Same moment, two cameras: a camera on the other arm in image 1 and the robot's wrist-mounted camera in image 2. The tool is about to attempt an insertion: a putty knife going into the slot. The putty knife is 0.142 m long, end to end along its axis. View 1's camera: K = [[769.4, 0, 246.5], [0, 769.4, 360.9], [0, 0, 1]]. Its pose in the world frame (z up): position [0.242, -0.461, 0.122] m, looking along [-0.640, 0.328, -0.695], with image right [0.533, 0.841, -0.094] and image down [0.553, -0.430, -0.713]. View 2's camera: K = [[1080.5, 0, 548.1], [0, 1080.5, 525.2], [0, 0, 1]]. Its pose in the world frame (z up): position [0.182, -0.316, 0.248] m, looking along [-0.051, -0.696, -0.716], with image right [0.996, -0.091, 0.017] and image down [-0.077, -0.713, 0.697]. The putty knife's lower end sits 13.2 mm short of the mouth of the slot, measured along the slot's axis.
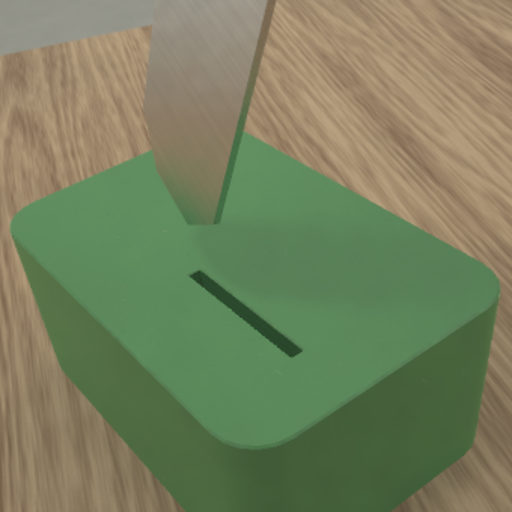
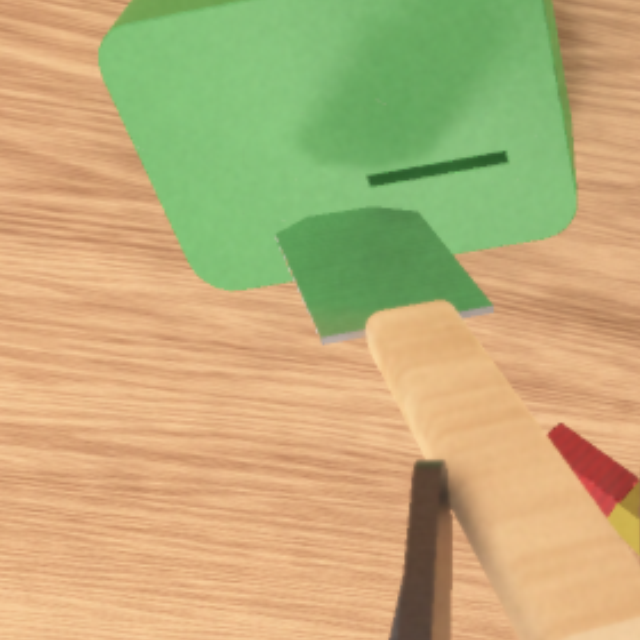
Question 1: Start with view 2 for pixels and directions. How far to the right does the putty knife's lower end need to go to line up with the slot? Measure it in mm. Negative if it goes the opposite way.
17

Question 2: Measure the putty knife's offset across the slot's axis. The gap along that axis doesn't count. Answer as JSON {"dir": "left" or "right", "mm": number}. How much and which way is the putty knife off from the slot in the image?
{"dir": "left", "mm": 17}

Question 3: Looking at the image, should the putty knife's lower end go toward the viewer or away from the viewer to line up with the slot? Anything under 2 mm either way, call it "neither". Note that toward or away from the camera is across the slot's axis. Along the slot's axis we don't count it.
Toward

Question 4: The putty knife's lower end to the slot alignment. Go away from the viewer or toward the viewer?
Toward

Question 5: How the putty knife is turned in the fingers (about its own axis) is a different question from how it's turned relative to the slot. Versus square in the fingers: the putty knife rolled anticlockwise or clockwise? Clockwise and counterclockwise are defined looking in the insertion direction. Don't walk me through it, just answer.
Anticlockwise

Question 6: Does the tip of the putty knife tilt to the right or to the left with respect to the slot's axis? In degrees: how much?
15.6 deg left

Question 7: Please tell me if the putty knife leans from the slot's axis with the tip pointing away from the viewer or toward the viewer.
Away

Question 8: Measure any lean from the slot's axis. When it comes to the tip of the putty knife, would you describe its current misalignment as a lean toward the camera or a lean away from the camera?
Away

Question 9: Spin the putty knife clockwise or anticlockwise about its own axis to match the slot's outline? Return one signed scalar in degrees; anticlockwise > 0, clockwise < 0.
9.3

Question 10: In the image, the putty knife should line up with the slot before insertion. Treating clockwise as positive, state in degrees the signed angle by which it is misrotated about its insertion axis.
+9.3°
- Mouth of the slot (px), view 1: (242, 309)
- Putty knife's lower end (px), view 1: (173, 197)
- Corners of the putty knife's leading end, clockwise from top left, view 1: (157, 171), (160, 171), (191, 224), (187, 225)
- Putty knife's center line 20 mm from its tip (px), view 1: (190, 103)
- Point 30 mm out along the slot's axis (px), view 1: (221, 148)
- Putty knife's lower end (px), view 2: (340, 213)
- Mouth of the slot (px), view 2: (437, 169)
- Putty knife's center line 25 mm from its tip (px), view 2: (366, 255)
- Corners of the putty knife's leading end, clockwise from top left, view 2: (307, 216), (372, 206), (372, 209), (307, 219)
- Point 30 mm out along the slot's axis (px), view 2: (428, 244)
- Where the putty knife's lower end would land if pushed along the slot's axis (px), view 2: (348, 181)
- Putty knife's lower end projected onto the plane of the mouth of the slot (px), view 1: (185, 259)
